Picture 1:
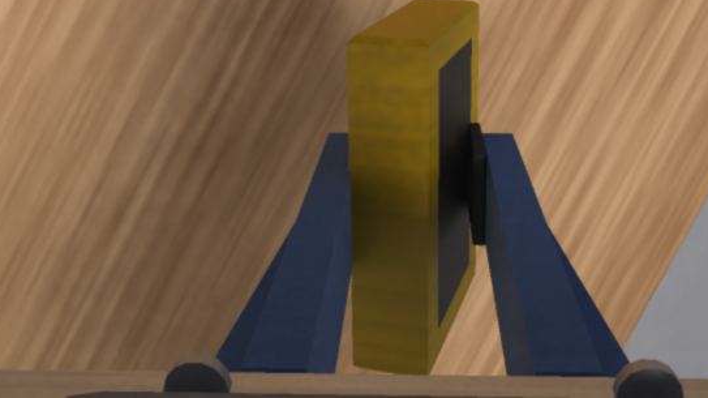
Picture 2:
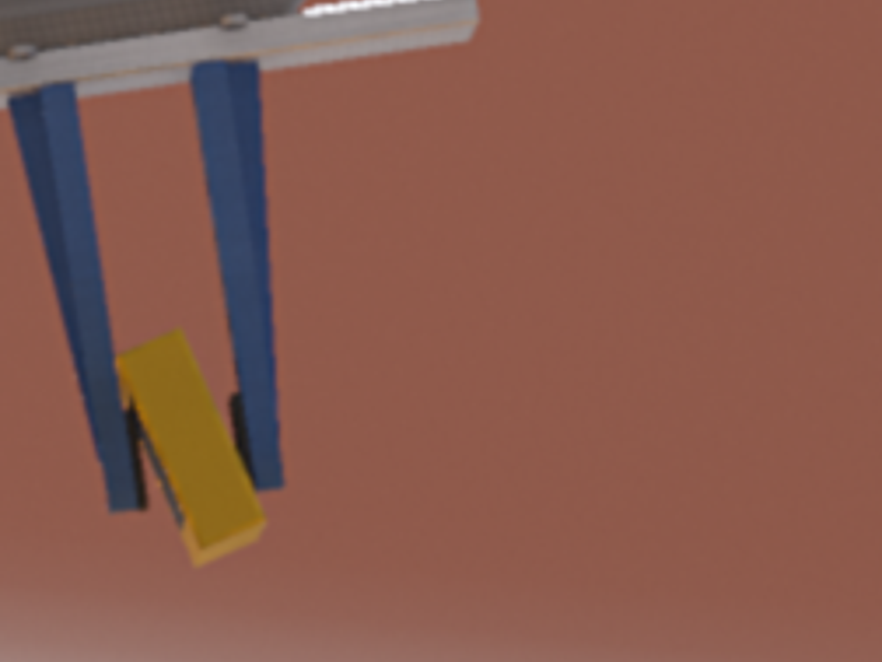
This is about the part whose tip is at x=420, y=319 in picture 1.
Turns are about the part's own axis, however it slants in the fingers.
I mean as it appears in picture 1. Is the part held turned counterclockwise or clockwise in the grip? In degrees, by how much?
clockwise, 15.3°
